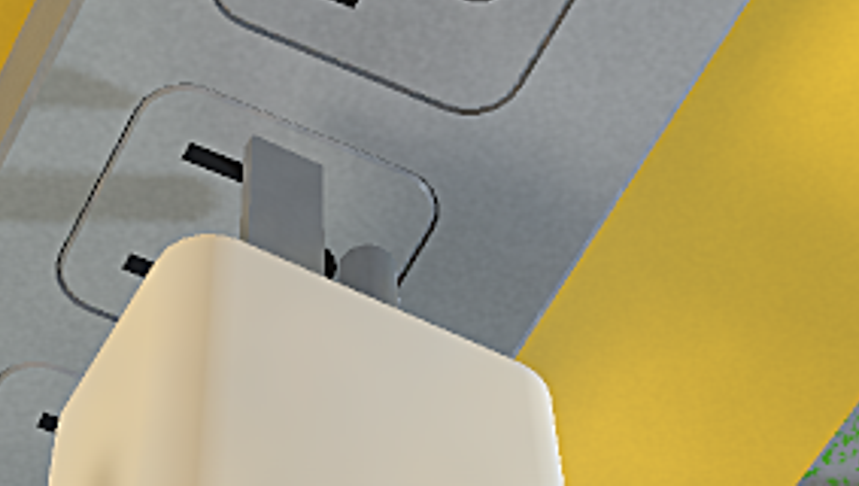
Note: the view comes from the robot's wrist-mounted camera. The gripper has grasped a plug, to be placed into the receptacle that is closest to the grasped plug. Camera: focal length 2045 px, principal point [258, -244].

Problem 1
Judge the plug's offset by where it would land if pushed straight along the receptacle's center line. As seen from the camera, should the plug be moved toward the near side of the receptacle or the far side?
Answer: far

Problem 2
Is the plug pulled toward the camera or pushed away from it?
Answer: pulled

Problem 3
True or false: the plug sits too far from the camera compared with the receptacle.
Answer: False

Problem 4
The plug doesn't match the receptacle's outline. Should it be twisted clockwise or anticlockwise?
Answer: anticlockwise

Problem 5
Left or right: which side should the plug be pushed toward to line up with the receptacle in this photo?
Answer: left

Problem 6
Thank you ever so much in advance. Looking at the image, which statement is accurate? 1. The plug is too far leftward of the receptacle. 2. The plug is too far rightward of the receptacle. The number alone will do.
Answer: 2

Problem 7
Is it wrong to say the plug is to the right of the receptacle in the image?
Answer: No
